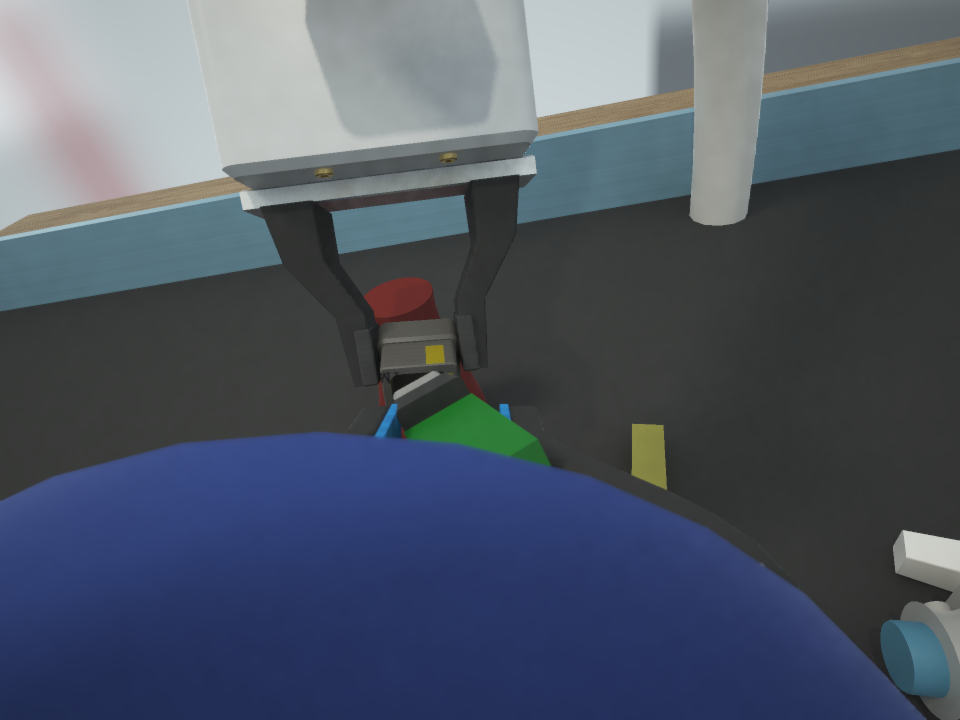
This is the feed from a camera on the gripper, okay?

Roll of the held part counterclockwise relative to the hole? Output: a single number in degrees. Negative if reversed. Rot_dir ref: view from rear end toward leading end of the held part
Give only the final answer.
20
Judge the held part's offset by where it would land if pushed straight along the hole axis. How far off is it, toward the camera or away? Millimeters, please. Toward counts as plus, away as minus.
+1 mm
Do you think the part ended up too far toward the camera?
Yes
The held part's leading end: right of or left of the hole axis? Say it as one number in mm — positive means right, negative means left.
1
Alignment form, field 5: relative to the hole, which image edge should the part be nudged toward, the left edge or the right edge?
Left edge
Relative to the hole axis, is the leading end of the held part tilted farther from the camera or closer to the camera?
farther
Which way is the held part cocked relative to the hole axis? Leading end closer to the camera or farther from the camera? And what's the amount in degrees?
28° farther
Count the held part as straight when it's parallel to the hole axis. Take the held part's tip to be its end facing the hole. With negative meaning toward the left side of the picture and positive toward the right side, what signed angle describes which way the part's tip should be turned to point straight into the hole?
+10°
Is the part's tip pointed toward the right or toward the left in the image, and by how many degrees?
Toward the left, 10°
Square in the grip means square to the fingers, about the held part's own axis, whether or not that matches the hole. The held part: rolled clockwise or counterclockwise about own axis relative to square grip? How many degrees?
27° counterclockwise
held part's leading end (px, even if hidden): (425, 402)
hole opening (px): (421, 395)
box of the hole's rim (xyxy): [389, 370, 451, 419]
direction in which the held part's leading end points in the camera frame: [-0.28, -0.12, 0.95]
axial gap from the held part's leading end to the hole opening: 5 mm
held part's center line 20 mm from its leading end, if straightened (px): (427, 452)
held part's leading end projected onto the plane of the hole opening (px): (425, 392)
